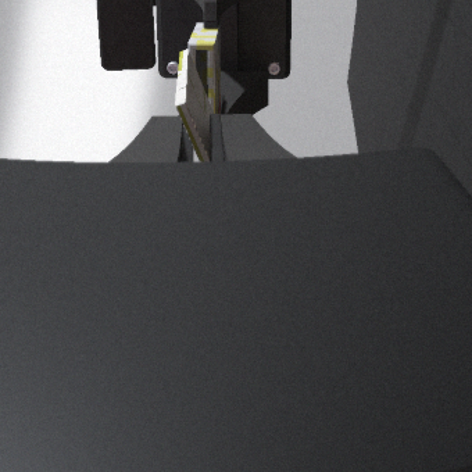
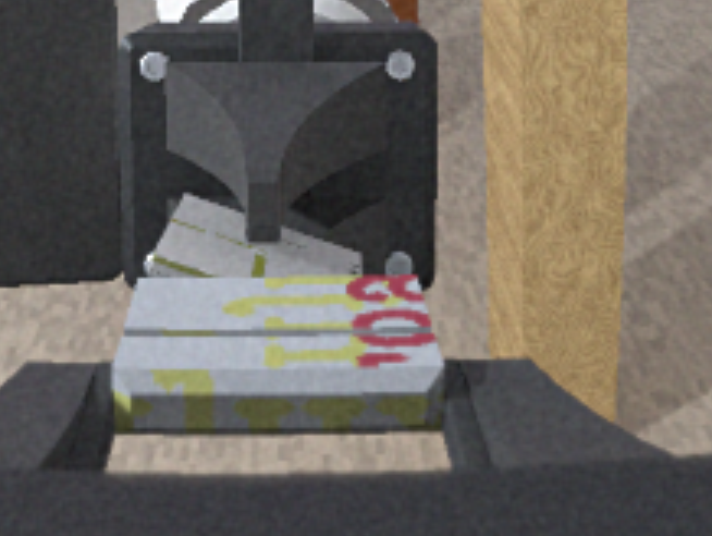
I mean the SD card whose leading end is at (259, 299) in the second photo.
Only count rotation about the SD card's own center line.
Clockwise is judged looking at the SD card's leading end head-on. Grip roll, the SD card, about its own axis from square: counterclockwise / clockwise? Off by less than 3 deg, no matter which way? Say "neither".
clockwise

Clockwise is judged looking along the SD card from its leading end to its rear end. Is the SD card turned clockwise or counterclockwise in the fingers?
clockwise

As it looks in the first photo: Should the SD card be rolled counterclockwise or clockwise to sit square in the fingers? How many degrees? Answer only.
clockwise, 19 deg
